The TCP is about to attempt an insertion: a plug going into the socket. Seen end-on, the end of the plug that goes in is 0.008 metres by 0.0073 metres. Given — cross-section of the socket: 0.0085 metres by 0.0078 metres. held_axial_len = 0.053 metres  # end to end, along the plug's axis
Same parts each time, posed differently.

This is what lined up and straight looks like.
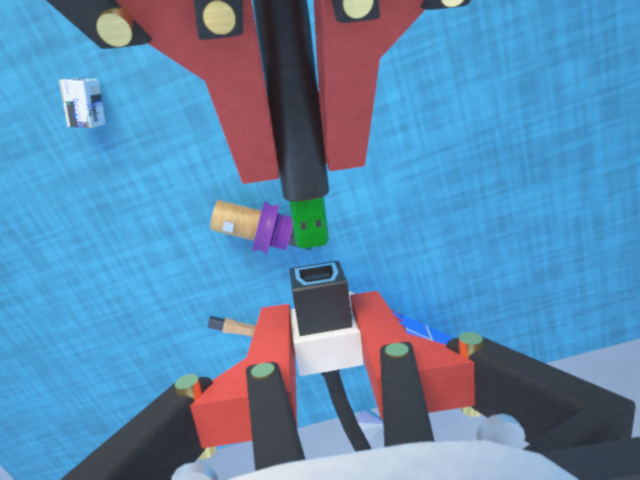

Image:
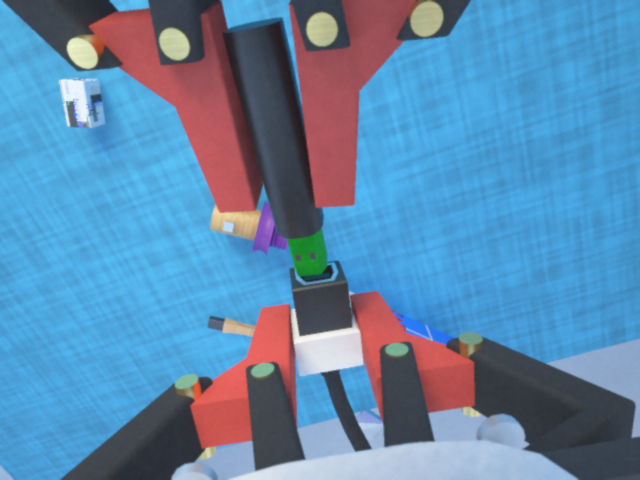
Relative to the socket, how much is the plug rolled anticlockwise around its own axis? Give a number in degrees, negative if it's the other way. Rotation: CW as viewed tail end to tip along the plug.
-12
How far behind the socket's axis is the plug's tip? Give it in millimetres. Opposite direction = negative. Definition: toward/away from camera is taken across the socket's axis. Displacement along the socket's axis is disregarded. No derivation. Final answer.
-1.1
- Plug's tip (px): (311, 266)
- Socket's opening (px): (316, 273)
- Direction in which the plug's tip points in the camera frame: [0.18, 0.82, 0.54]
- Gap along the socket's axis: 2.7 mm

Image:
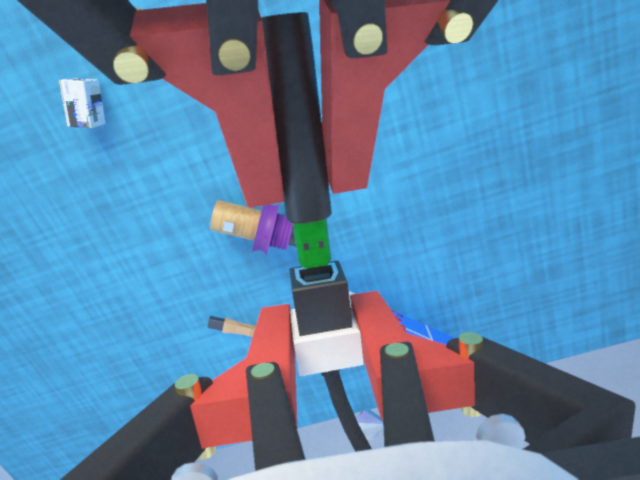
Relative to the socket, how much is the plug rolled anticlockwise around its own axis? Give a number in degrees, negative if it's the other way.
0
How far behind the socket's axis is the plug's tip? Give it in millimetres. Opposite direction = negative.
0.1
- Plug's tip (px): (315, 261)
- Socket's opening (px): (316, 273)
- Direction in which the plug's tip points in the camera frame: [0.12, 0.92, 0.37]
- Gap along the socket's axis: 3.4 mm

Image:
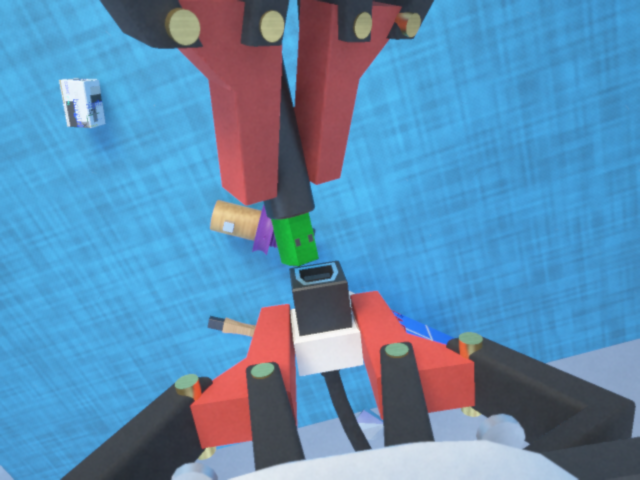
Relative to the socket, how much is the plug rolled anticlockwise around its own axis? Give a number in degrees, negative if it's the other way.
25
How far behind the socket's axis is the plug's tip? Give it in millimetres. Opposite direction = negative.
0.6
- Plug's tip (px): (302, 260)
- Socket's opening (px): (316, 273)
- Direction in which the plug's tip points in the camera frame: [0.21, 0.95, 0.23]
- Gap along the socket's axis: 3.8 mm

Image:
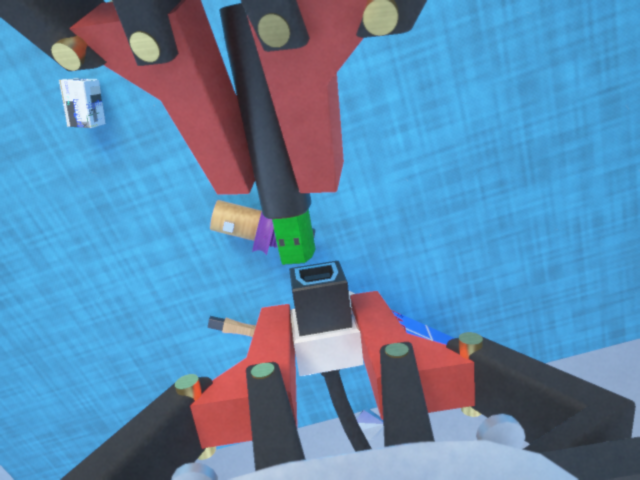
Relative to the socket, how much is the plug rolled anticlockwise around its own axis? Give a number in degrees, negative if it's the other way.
-17
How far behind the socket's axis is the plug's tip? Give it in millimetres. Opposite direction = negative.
-1.6
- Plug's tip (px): (297, 257)
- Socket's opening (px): (316, 273)
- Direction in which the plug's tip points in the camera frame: [0.15, 0.91, 0.37]
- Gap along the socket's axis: 5.8 mm
